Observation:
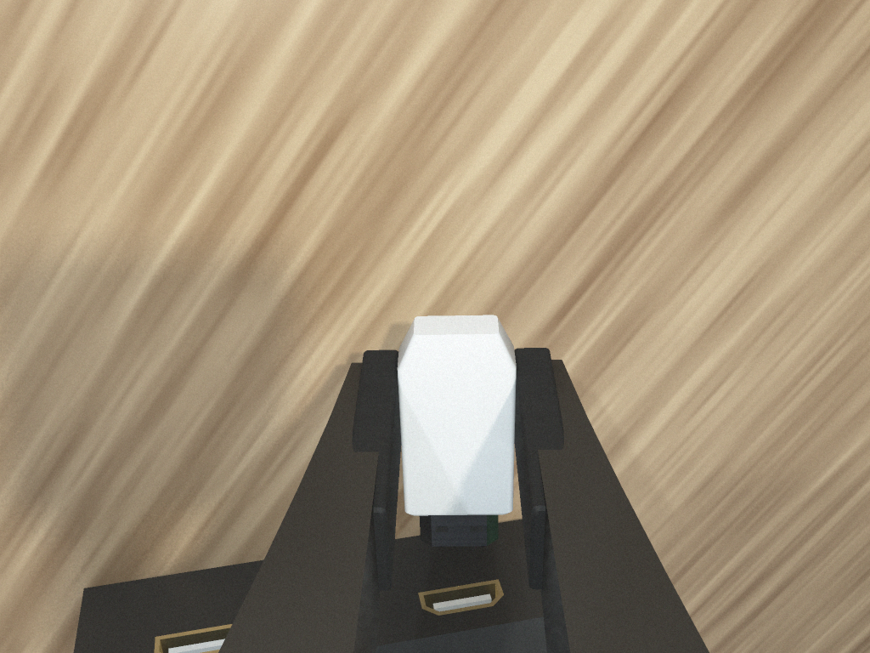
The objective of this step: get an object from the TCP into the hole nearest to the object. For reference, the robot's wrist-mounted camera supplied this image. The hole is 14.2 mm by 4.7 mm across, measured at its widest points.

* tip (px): (459, 538)
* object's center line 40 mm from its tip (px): (456, 349)
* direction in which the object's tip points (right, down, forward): [0.02, 0.87, 0.50]
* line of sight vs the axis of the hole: 44 deg
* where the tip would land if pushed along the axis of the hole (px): (460, 604)
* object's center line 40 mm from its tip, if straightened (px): (456, 349)
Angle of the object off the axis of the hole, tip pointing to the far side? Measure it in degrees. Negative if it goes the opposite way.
0
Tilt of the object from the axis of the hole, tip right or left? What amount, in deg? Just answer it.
0 deg
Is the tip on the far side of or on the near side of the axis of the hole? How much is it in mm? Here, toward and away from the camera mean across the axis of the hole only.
near side, 1 mm
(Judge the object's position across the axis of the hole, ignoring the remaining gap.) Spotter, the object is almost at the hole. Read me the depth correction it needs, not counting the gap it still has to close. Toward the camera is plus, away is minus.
-1 mm
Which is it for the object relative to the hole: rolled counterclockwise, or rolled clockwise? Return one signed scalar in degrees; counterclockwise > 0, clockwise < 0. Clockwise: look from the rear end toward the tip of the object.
-12
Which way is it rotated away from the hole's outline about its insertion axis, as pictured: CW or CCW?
CW
